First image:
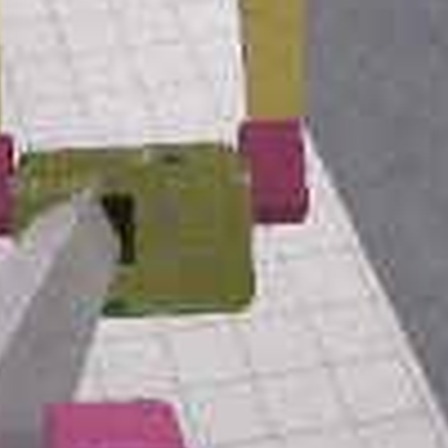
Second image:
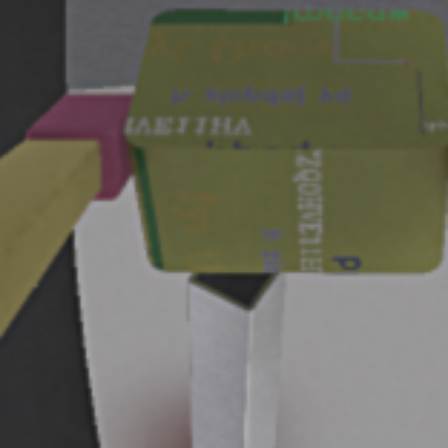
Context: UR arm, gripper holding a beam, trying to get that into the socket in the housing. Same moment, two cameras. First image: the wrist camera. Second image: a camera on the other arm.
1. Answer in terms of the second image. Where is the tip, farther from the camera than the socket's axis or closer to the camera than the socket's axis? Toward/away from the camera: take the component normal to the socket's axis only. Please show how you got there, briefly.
Tip at [238, 270], socket at [260, 211]
Gap along the axis ≈ 10.5 mm
Pushed straight in, it lands at [233, 218]
Its miss has a component of 4.5 px closer to the camera
Scale that way ≈ 5.98 px/mm
Offset = 4.5 / 5.98 = 0.8 mm
Final answer: closer
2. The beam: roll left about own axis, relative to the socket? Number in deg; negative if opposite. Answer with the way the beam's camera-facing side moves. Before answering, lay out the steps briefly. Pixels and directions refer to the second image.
Across its tip, its midline runs from [206, 255] to [270, 286]
Matched to the socket, that would run from [200, 268] to [275, 272]
So it's rolled about 27° left
Final answer: 27
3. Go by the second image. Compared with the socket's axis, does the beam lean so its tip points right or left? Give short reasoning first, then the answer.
Tip at [238, 270]
30 mm back along its center line: [235, 396]
If it were straight, that would be at [250, 395]
The difference has a component of 14.8 px left
At about 6.66 px/mm, that's 14.8 / 6.66 = 2.2 mm
Its rear end leans asin(2.2 / 30) = 4° that way, so its tip points right
Final answer: right
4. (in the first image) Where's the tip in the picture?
[76, 234]
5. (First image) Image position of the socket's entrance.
[99, 230]
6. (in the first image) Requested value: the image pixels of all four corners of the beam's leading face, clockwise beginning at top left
[29, 220], [89, 187], [124, 247], [64, 280]
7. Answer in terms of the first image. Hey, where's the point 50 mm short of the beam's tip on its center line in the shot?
[44, 298]
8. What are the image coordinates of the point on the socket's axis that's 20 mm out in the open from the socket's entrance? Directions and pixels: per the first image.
[101, 252]
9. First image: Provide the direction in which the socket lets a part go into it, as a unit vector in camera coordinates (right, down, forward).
[0.04, -0.15, 0.99]
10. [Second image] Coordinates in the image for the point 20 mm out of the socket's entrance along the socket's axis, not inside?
[267, 306]
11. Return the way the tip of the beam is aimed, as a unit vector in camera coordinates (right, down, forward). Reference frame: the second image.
[0.08, -0.78, -0.62]
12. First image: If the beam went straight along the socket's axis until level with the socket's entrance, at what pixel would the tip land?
[76, 223]
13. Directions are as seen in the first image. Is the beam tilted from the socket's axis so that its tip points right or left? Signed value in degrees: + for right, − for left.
4
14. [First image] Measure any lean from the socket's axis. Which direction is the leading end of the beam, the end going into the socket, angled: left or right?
right
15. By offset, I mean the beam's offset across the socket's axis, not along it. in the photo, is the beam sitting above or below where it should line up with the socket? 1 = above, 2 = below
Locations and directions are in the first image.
1
